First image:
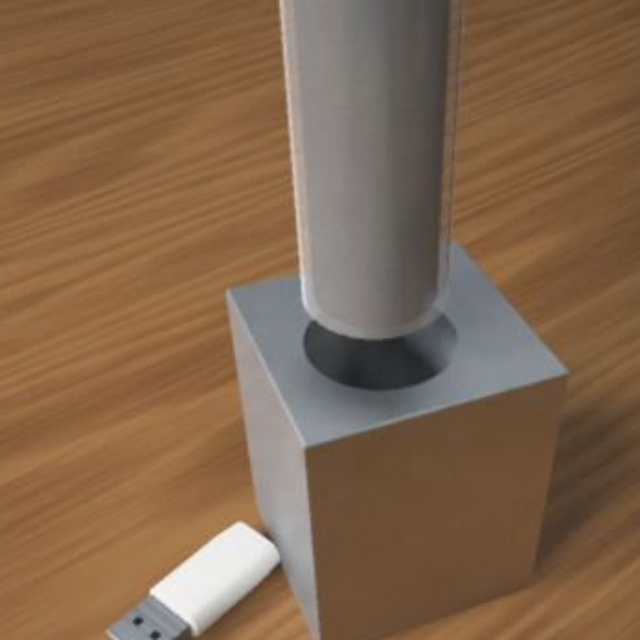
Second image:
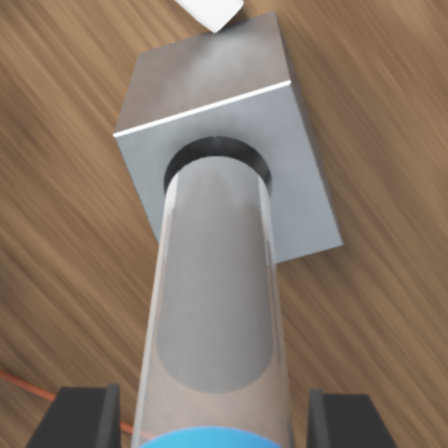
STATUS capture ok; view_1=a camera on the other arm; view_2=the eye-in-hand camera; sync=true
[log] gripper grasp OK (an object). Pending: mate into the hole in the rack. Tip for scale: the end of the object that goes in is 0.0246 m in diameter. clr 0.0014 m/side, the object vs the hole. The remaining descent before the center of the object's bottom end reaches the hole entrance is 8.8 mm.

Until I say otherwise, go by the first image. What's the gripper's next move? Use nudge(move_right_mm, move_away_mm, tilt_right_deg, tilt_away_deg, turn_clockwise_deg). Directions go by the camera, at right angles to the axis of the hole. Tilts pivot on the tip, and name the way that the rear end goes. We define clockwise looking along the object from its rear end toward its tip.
nudge(0.9, 0.1, 0, 0, 0)
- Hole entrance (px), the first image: [380, 339]
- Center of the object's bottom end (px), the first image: [375, 298]
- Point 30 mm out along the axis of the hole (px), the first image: [380, 185]
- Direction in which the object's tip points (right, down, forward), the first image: [0.00, 0.71, 0.70]
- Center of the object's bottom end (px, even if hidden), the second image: [217, 200]
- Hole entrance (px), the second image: [217, 185]
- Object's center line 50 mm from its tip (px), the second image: [215, 343]
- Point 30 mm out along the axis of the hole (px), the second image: [216, 255]
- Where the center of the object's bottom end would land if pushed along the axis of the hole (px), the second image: [217, 182]
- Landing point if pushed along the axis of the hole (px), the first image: [375, 339]
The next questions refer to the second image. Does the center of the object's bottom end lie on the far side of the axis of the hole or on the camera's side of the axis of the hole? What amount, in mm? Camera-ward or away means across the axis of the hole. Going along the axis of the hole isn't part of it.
Camera's side, 0.9 mm
